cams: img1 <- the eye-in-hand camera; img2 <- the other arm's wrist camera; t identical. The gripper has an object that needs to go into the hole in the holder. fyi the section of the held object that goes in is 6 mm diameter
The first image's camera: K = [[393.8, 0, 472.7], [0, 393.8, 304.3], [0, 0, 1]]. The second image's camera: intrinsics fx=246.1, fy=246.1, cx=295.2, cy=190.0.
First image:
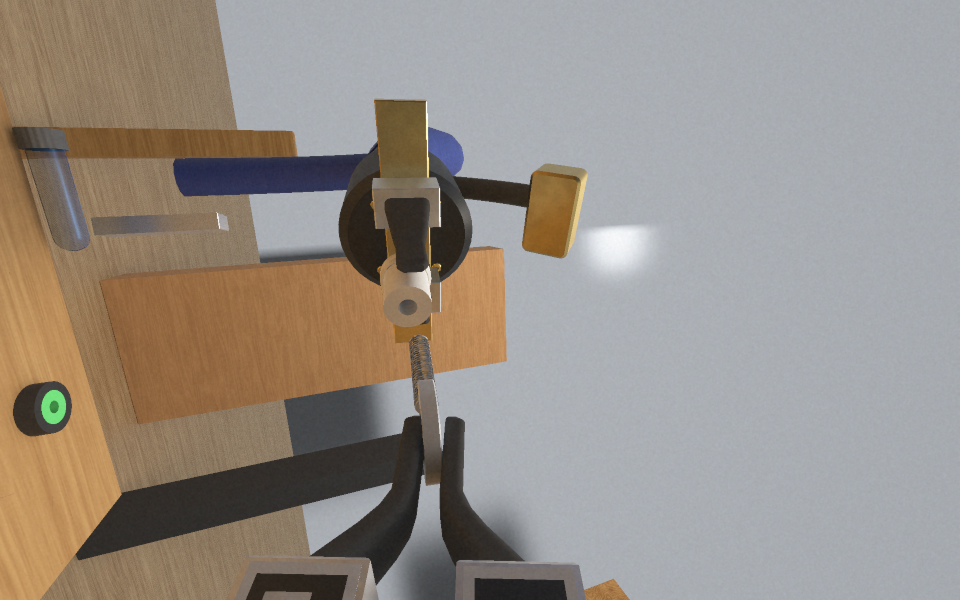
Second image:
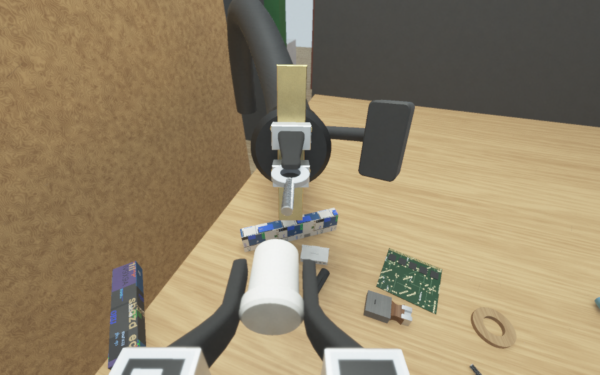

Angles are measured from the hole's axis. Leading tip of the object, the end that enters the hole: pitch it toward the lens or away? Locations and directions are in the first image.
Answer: Toward the lens
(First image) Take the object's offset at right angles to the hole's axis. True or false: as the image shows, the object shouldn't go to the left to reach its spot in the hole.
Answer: False
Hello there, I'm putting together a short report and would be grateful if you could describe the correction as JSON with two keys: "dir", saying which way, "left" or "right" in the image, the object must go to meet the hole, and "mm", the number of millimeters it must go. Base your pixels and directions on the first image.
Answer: {"dir": "left", "mm": 2.5}
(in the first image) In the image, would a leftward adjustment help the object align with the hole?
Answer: Yes
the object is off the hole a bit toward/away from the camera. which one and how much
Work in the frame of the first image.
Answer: toward, 3.4 mm
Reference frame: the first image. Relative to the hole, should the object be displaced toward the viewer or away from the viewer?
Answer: Away from the viewer
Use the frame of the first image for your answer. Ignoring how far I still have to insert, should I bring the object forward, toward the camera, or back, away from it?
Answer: I should bring it back.
